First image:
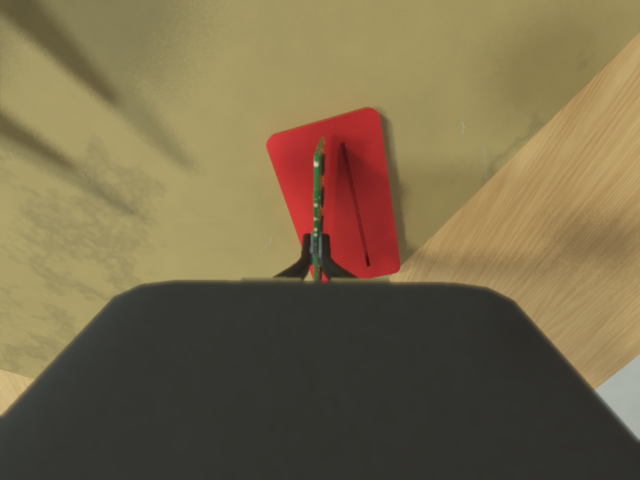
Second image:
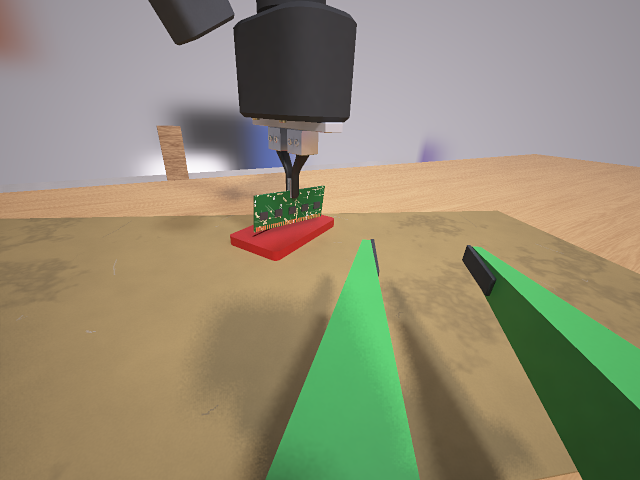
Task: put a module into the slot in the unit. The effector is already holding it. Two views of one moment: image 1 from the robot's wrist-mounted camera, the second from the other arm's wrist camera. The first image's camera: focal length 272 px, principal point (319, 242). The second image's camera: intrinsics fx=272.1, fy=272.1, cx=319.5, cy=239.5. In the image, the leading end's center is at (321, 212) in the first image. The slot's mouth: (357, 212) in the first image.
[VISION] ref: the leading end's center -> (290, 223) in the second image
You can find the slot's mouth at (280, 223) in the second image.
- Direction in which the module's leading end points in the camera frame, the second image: [-0.12, 0.88, 0.46]
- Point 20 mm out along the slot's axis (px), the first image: (362, 230)
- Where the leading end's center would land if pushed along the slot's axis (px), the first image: (321, 207)

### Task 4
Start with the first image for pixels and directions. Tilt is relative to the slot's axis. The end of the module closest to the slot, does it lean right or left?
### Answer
It leans right.
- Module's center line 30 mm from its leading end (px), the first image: (315, 245)
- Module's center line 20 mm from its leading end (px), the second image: (291, 202)

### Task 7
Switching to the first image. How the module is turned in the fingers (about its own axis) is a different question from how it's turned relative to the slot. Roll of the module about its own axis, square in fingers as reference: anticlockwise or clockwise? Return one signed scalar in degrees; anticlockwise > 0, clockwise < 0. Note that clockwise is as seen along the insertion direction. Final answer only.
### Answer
0

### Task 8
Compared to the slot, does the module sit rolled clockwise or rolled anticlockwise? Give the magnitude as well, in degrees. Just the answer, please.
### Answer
Clockwise, 16°

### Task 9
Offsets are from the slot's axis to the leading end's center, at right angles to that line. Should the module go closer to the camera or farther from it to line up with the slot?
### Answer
Farther

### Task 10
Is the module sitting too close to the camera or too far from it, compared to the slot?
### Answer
Too close
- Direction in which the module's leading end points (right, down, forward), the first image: [0.09, -0.53, 0.84]

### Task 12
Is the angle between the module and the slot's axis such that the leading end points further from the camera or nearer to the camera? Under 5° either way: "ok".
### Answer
ok
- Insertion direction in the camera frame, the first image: [-0.01, -0.51, 0.86]
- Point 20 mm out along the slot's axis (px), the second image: (280, 203)
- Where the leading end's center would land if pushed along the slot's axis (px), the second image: (290, 230)

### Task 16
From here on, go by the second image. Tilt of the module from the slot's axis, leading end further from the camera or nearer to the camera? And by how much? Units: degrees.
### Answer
Further, 3°

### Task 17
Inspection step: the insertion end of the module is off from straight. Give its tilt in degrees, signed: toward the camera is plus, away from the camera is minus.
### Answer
-3°
